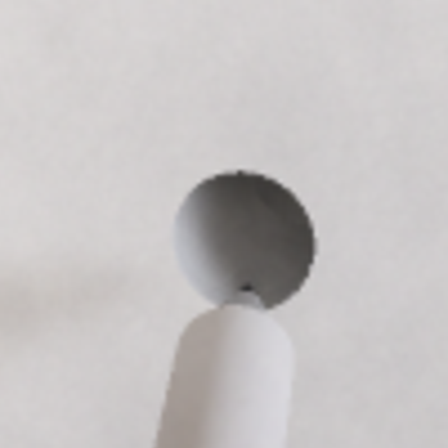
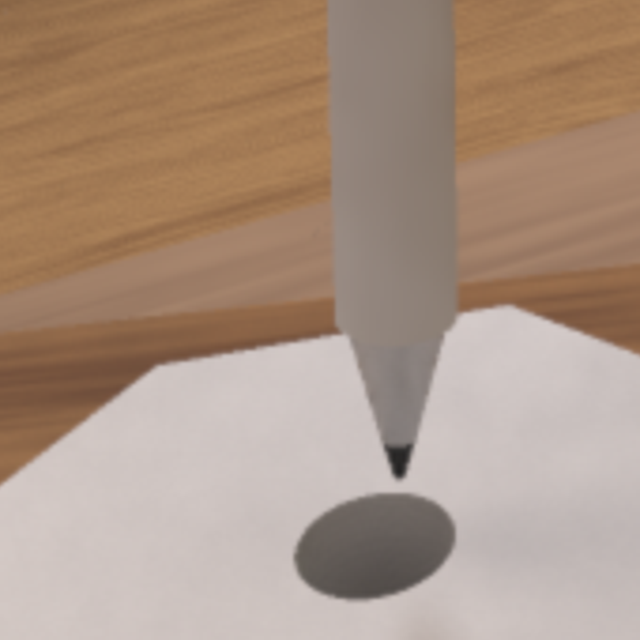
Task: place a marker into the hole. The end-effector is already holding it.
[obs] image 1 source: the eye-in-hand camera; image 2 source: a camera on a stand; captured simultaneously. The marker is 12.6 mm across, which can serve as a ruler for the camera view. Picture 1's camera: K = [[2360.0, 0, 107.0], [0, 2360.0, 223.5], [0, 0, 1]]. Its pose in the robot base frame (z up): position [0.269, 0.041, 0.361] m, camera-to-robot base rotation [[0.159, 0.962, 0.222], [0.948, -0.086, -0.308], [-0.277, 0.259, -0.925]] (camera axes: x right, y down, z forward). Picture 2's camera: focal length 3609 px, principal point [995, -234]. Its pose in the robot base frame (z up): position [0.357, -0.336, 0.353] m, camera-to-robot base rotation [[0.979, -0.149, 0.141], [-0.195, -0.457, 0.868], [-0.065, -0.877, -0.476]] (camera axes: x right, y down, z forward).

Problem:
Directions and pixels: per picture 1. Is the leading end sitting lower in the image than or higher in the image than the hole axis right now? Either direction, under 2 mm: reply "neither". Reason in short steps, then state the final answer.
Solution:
Leading end at [247, 289], hole at [243, 242]
Gap along the axis ≈ 7.1 mm
Pushed straight in, it lands at [261, 271]
Its miss has a component of 27.7 px down in the image
Scale that way ≈ 8.24 px/mm
Offset = 27.7 / 8.24 = 3.4 mm
Answer: Lower
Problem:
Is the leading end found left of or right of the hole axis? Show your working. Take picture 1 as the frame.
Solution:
Leading end at [247, 289], hole at [243, 242]
Gap along the axis ≈ 7.1 mm
Pushed straight in, it lands at [261, 271]
Its miss has a component of 18.4 px right
Scale that way ≈ 8.43 px/mm
Offset = 18.4 / 8.43 = 2.2 mm
Answer: Right
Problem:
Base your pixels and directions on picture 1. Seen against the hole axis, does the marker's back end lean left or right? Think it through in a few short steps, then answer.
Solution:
Leading end at [247, 289]
30 mm back along its center line: [226, 405]
If it were straight, that would be at [181, 372]
The difference has a component of 44.2 px right
At about 9.58 px/mm, that's 44.2 / 9.58 = 4.6 mm
Its back end leans asin(4.6 / 30) = 9° that way, so its leading end points left
Answer: Right
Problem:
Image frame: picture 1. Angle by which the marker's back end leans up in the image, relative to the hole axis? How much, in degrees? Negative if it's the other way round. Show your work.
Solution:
Leading end at [247, 289]
30 mm back along its center line: [226, 405]
If it were straight, that would be at [181, 372]
The difference has a component of 30.0 px down in the image
At about 9.27 px/mm, that's 30.0 / 9.27 = 3.2 mm
Its back end leans asin(3.2 / 30) = 6° that way, so its leading end points up in the image
Answer: -6
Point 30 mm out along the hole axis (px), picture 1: [178, 318]
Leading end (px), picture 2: [399, 476]
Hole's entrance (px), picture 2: [375, 545]
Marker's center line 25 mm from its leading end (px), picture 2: [395, 264]
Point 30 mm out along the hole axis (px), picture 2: [331, 317]
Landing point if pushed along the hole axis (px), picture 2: [409, 529]
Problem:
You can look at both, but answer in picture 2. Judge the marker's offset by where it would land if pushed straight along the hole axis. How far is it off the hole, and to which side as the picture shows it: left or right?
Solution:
3.8 mm to the right
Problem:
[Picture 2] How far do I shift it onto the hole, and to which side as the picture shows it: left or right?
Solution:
3.8 mm to the left
